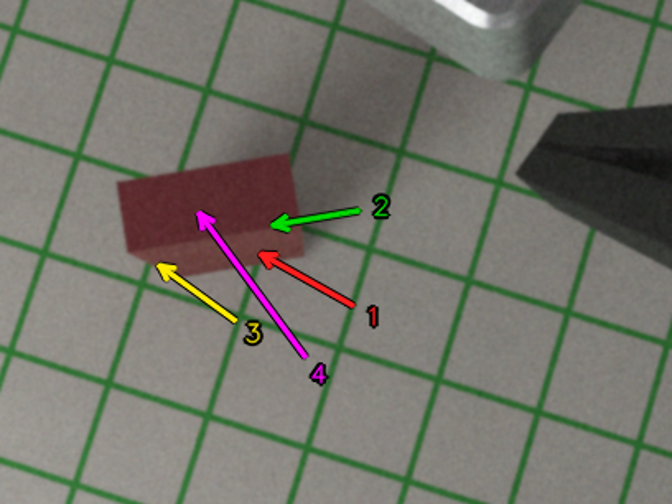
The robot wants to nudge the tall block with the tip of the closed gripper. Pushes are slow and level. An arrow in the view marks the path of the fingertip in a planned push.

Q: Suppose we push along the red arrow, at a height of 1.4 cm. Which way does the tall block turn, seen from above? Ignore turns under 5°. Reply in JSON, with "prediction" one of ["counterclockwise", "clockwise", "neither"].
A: {"prediction": "counterclockwise"}
